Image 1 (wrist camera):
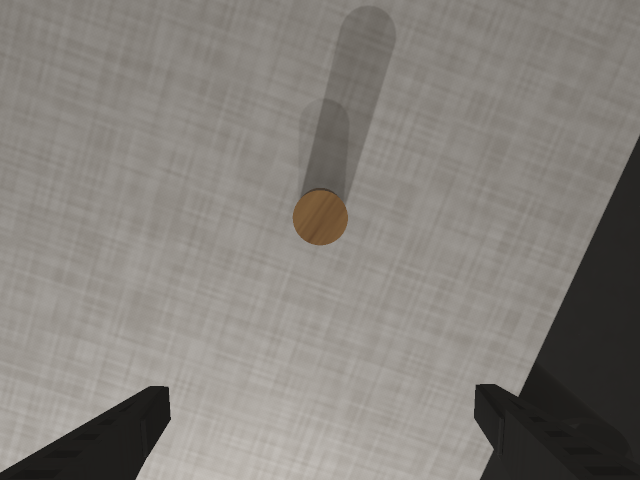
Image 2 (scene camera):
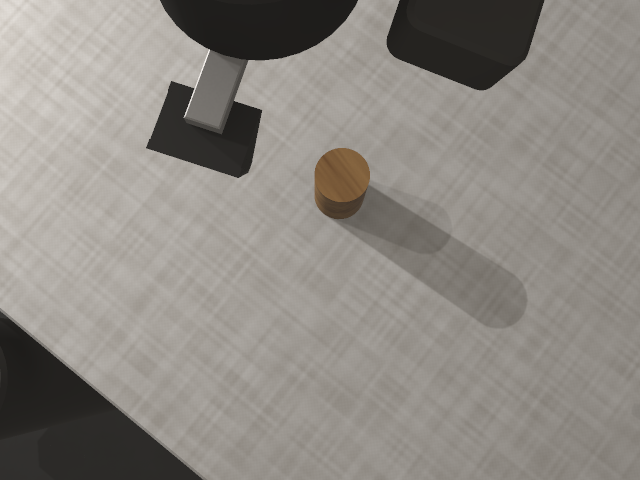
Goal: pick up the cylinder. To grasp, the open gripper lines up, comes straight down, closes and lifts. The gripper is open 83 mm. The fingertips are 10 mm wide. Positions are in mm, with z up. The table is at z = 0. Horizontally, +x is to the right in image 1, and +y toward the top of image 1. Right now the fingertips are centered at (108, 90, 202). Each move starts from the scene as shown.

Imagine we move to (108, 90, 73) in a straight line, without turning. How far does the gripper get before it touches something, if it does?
All the way

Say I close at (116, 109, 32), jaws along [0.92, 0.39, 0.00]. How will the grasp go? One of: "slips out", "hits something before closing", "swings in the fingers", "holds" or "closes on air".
slips out

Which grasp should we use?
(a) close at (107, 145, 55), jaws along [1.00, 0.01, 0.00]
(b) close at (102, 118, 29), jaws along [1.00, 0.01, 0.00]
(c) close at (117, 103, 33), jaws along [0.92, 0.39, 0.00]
(b)
